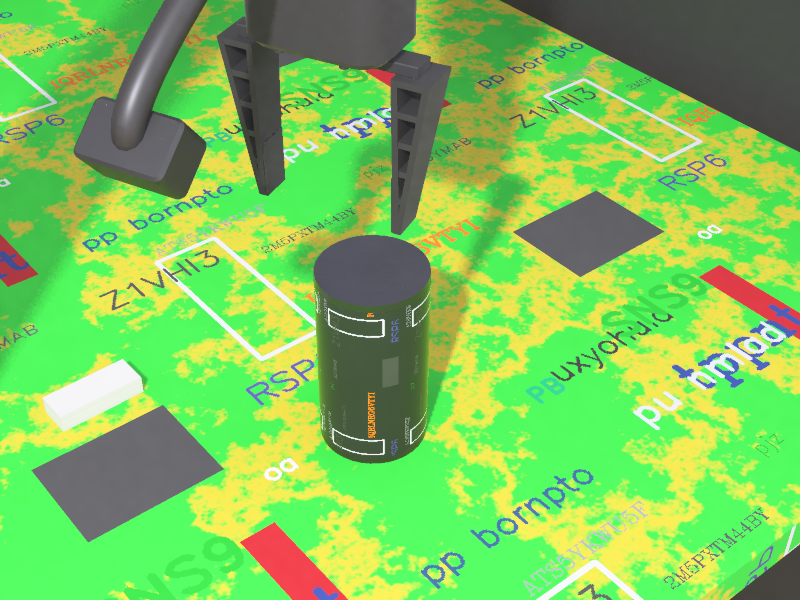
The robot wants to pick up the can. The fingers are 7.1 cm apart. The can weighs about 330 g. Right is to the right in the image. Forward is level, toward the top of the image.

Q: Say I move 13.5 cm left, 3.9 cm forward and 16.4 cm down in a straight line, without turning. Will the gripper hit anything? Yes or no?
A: No
